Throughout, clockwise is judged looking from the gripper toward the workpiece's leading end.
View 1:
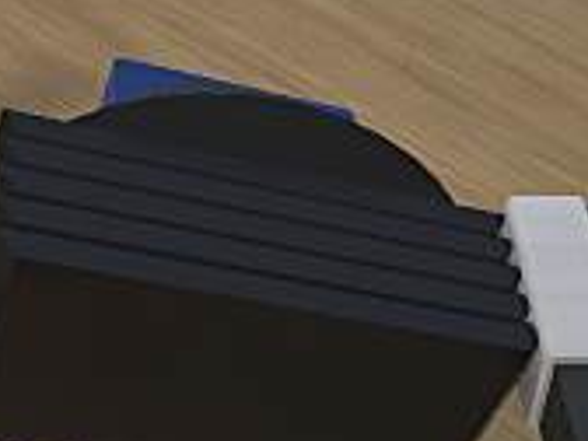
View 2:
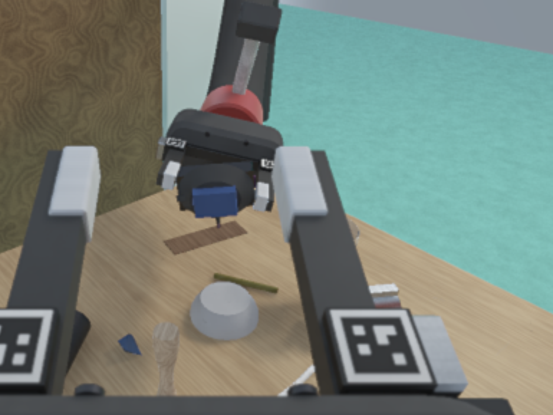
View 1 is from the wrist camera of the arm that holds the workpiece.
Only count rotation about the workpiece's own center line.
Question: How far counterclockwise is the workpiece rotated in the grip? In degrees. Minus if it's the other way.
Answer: -17.5
